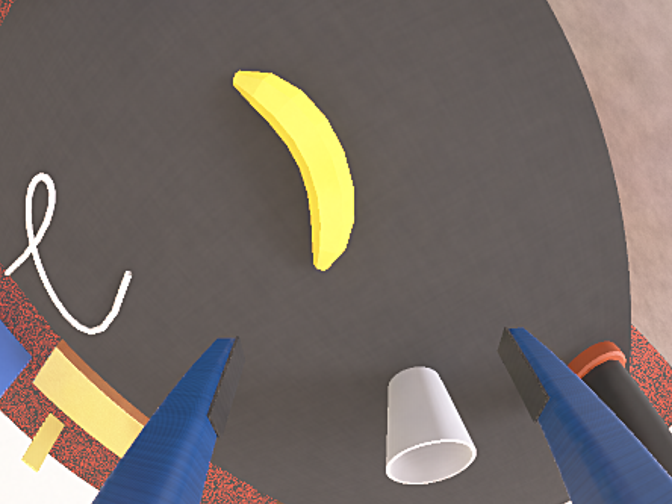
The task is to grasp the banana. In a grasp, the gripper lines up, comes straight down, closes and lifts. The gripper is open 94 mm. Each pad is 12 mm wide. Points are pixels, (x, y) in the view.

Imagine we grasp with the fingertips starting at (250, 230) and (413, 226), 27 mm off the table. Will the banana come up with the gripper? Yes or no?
No
